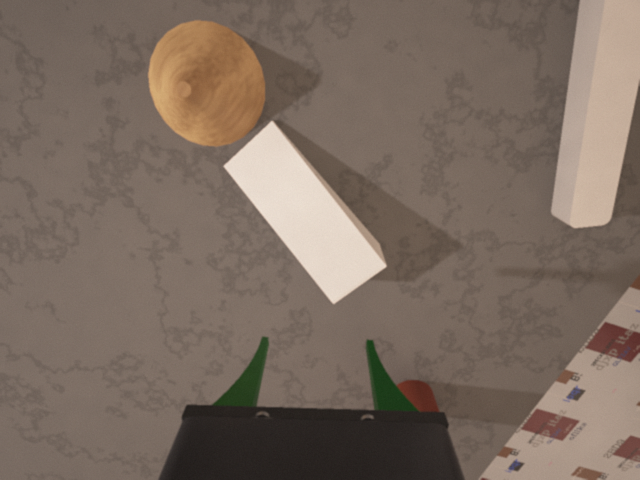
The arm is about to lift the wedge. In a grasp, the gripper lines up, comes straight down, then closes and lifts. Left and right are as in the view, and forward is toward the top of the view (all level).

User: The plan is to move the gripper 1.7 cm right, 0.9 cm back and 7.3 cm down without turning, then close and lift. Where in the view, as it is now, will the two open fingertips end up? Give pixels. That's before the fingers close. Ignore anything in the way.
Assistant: (311, 279) and (380, 281)

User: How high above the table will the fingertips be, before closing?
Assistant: 0.7 cm

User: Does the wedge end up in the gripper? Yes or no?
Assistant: No
